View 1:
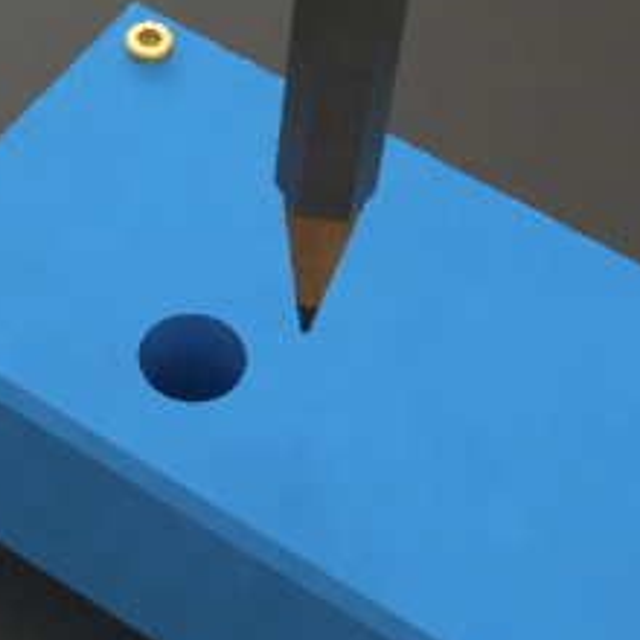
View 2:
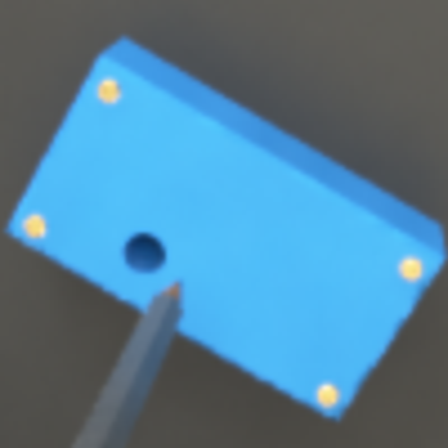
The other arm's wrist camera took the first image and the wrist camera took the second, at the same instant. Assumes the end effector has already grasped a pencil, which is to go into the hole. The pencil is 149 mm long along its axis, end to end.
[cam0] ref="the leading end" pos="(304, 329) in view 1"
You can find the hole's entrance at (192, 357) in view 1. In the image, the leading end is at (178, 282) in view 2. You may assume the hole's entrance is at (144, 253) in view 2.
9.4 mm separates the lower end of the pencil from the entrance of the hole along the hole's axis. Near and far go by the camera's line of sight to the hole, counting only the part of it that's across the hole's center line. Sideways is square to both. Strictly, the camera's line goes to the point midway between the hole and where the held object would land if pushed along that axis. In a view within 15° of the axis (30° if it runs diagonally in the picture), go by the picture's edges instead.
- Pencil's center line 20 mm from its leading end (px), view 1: (327, 169)
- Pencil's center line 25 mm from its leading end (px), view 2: (159, 322)
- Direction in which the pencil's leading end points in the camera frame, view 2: [0.00, -0.27, 0.96]
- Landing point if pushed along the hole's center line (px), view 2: (185, 267)
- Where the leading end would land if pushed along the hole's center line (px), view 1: (295, 394)
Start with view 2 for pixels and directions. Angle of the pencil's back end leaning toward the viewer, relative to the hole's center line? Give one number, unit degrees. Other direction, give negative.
1
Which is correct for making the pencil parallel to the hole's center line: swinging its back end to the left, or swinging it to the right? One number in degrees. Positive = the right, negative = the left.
1
